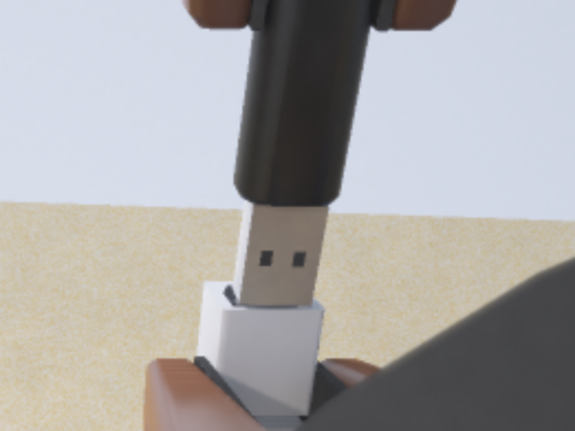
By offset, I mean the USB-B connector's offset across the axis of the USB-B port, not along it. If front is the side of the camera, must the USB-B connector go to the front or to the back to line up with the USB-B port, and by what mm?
To the back, 1.7 mm.
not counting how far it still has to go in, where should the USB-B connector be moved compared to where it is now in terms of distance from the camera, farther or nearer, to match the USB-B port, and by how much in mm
farther, 1.7 mm
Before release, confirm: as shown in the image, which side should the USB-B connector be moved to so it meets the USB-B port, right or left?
Left
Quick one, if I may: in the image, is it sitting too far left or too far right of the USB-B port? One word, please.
right
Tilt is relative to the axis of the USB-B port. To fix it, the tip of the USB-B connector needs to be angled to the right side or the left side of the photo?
It needs to be angled to the right side.
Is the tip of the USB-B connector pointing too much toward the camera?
No
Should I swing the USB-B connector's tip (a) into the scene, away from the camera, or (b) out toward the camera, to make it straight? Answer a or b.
b
